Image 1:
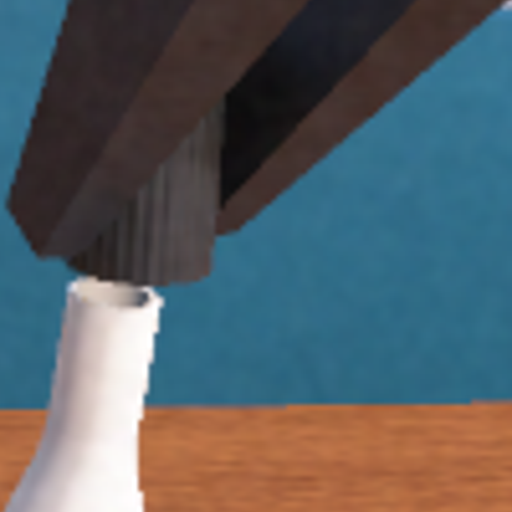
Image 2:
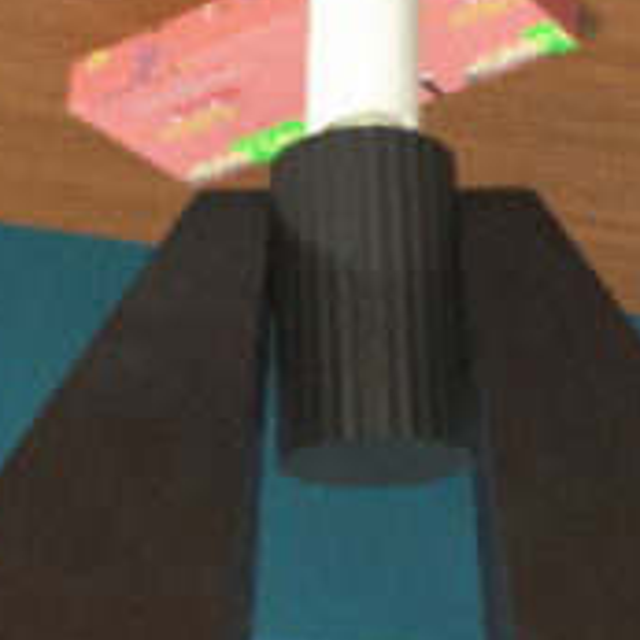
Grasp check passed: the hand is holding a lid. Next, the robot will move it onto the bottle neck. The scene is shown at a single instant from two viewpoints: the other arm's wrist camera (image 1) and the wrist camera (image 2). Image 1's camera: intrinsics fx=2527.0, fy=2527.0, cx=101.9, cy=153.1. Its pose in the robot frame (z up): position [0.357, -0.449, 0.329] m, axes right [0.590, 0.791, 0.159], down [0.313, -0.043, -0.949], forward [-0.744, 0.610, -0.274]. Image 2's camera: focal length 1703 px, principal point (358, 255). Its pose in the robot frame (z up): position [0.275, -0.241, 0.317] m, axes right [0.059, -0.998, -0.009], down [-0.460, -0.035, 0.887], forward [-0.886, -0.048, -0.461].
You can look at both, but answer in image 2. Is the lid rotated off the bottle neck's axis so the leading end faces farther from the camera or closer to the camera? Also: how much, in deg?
Closer, 5.5°
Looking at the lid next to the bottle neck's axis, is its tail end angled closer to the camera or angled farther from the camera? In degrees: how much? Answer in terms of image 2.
Farther, 5.5°
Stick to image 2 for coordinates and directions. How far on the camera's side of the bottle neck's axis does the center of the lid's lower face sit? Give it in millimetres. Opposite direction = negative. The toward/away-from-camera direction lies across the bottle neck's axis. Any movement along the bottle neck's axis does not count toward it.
3.2
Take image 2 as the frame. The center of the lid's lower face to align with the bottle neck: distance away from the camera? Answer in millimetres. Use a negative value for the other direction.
3.2
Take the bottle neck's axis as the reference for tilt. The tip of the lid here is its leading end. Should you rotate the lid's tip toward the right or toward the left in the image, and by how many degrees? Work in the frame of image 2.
Toward the right, 2.6°
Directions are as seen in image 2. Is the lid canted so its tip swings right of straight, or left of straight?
Left
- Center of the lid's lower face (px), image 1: (137, 264)
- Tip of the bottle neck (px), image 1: (114, 293)
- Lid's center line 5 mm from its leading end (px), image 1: (140, 227)
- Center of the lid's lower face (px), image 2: (362, 165)
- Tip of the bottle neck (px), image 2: (363, 140)
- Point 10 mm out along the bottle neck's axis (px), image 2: (363, 223)
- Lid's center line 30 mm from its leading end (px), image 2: (374, 450)
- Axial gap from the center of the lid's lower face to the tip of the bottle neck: 5.1 mm
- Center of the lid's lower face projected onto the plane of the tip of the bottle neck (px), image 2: (363, 123)
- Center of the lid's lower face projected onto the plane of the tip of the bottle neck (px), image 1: (131, 301)
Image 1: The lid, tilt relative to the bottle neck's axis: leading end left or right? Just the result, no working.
Right
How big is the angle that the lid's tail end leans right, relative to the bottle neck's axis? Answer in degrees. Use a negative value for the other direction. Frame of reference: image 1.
-5.7
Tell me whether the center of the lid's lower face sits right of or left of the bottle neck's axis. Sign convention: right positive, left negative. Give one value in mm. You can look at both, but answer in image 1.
2.3
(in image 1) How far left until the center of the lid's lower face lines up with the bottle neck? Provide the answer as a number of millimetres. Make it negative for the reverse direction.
2.3
